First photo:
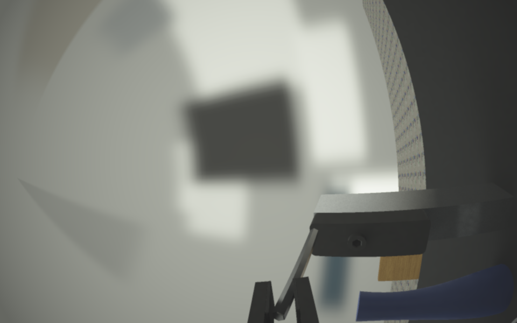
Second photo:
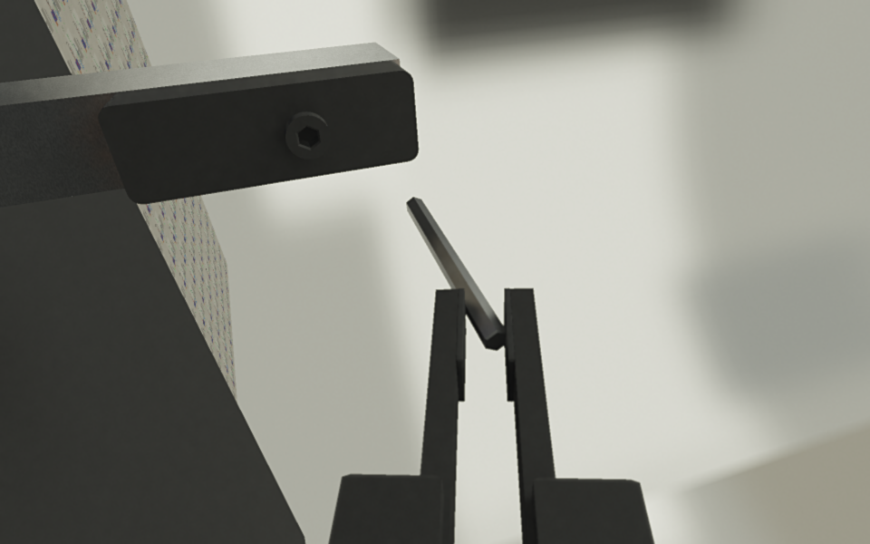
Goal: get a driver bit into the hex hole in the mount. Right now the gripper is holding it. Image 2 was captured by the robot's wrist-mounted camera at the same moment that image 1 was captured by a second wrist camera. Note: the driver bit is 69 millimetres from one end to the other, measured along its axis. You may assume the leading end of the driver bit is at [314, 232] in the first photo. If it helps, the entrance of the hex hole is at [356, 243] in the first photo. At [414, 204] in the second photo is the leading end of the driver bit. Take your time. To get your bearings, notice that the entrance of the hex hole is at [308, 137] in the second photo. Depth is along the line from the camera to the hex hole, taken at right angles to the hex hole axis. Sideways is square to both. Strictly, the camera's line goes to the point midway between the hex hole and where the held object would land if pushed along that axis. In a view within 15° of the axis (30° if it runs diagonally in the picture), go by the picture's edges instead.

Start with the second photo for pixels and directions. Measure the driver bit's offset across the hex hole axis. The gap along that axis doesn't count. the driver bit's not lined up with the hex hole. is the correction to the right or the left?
to the left

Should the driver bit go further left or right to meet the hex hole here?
left

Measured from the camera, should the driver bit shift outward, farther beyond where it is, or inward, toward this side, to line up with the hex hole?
Inward

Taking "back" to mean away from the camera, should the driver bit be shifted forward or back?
forward

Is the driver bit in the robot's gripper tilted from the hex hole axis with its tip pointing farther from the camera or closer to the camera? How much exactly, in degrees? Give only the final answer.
1.0° closer

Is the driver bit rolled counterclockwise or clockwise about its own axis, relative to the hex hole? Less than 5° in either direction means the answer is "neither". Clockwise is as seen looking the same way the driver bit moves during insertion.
neither

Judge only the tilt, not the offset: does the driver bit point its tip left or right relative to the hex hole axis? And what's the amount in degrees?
1.1° right
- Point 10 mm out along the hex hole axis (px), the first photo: [356, 251]
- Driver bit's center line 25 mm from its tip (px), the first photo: [305, 254]
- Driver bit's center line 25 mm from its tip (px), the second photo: [436, 241]
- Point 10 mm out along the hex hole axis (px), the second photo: [311, 147]
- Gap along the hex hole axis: 18 mm
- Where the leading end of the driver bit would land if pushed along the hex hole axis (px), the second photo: [400, 184]
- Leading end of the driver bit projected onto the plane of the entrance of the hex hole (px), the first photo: [319, 219]

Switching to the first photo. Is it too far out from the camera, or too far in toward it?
Too far in toward the camera, 16 mm.

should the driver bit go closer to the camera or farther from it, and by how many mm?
farther from the camera, 16 mm
